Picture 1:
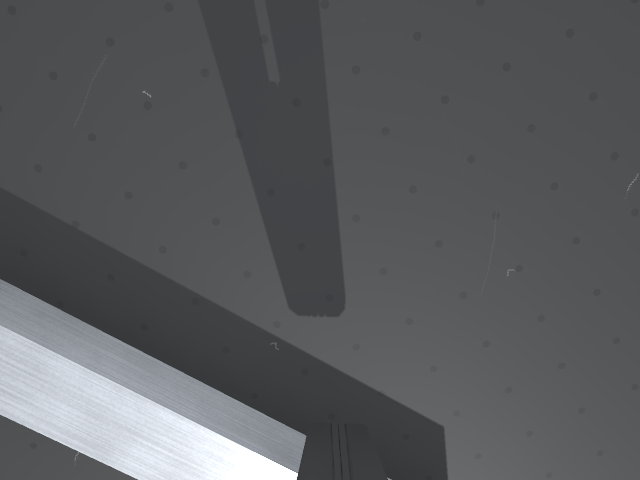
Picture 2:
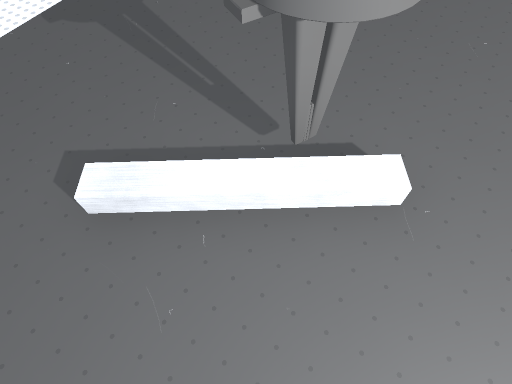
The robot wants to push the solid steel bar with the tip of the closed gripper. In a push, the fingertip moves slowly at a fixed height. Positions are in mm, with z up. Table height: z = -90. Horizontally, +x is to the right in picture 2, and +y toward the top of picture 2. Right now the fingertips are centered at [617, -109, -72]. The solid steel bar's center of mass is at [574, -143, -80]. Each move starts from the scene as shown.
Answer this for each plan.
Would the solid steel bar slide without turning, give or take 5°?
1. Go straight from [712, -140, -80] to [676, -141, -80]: Yes.
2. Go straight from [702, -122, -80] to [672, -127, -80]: Yes.
